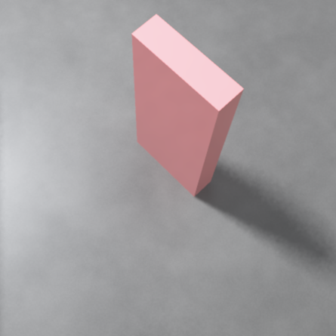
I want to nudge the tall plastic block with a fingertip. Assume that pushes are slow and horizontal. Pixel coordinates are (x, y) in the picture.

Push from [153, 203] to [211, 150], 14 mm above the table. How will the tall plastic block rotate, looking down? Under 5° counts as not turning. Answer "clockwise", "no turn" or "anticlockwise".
anticlockwise
